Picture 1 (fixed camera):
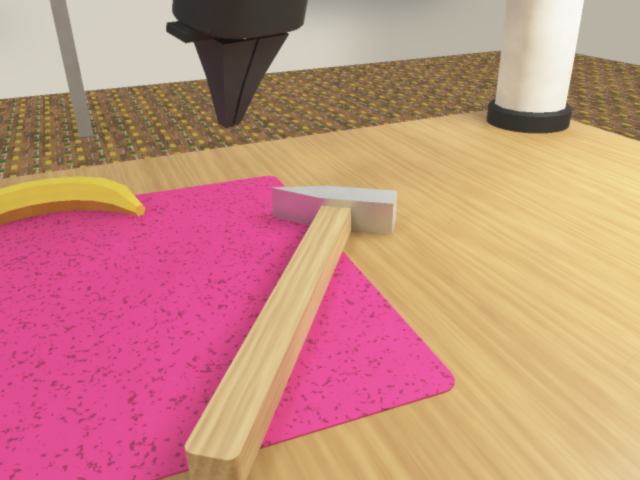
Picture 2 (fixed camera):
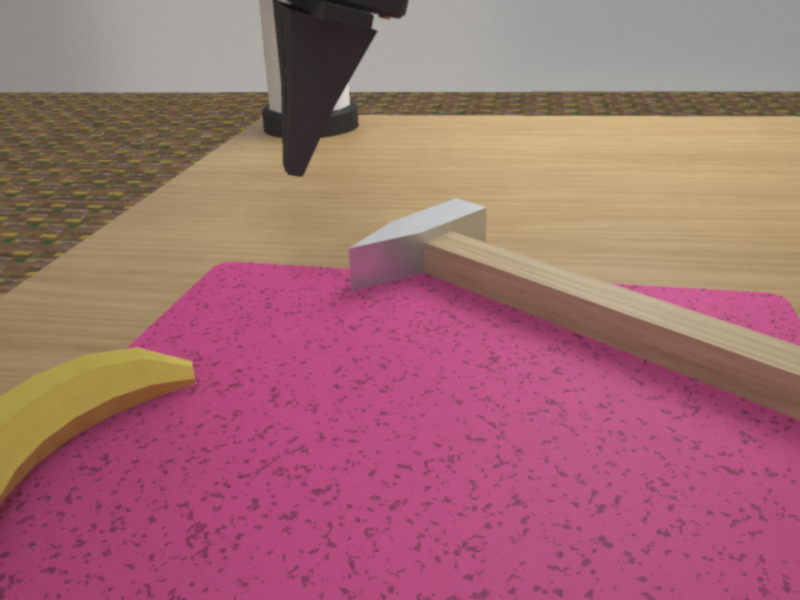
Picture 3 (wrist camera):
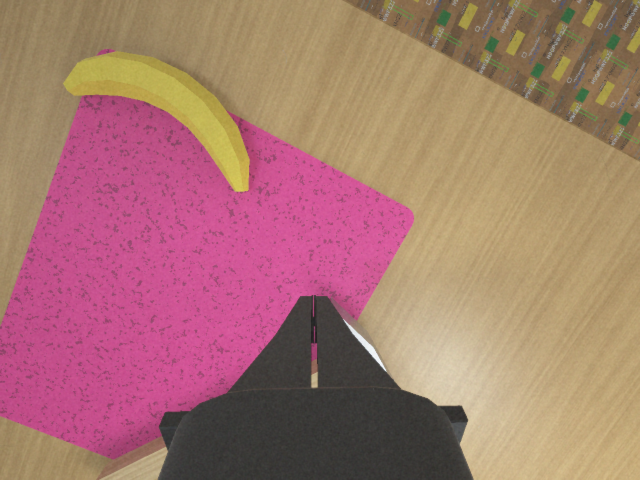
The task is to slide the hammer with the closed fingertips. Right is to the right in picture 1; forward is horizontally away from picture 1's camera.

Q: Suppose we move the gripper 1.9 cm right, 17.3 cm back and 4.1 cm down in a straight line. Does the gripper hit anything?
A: No.
